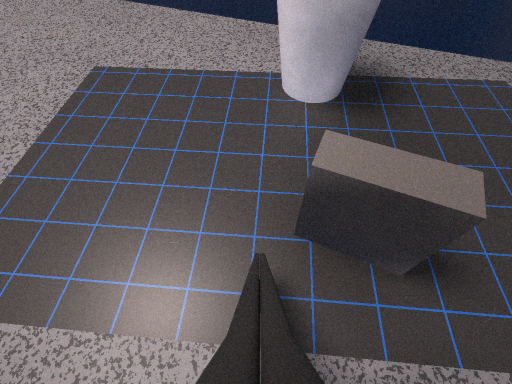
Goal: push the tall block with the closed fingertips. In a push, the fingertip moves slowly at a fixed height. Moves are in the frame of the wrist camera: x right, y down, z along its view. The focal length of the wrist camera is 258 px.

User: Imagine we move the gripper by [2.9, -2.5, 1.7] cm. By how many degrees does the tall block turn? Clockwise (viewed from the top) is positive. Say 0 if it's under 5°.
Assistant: 15

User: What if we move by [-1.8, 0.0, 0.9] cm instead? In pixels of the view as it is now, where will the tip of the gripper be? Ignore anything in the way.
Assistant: [225, 259]

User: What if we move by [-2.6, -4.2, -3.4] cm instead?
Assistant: [190, 176]
